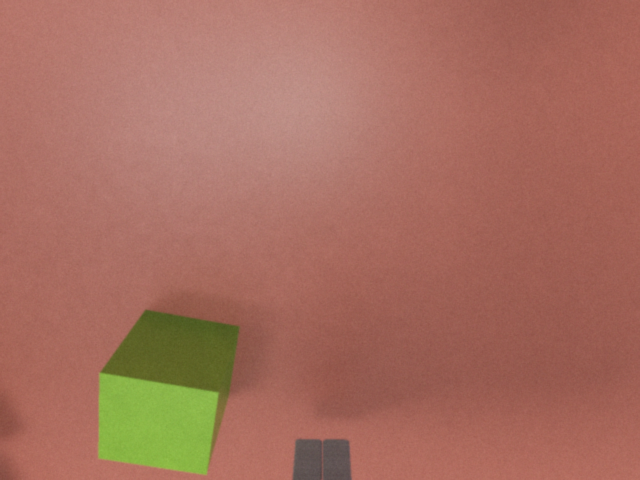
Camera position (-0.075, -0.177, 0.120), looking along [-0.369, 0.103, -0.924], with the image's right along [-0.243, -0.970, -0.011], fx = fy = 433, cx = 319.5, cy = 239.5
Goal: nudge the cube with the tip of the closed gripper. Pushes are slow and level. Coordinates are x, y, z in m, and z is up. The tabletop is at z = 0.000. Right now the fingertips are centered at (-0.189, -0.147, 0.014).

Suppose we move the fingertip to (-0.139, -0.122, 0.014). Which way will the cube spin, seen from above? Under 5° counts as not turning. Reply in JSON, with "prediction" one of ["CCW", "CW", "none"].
{"prediction": "CCW"}

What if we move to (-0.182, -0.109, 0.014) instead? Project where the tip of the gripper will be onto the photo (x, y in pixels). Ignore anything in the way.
(204, 451)

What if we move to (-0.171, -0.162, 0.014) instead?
(353, 397)
